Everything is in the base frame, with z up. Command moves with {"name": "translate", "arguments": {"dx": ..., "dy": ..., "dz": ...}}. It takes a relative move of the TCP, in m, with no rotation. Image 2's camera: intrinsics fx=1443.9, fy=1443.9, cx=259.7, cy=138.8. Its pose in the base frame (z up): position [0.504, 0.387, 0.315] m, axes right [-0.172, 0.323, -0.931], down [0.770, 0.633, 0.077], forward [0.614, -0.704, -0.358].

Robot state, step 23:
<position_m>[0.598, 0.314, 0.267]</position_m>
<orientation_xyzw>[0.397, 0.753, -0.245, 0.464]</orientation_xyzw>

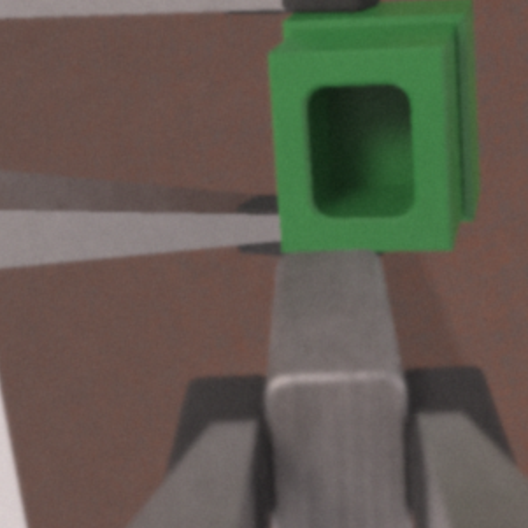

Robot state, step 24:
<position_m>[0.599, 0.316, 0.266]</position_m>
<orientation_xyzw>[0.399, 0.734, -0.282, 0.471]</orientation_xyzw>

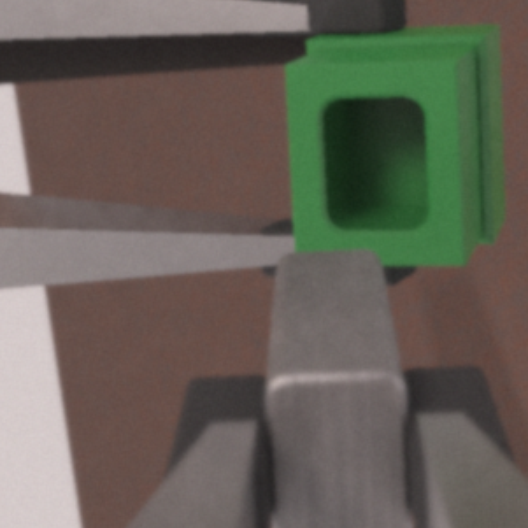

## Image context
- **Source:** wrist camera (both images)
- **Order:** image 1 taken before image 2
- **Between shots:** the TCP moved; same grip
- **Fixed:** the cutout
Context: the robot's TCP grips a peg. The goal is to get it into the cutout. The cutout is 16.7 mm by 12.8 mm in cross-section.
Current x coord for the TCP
0.599

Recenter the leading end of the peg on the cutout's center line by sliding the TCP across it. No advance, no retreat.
{"name": "translate", "arguments": {"dx": -0.010, "dy": -0.006, "dz": 0.000}}

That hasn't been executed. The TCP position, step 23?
[0.598, 0.314, 0.267]
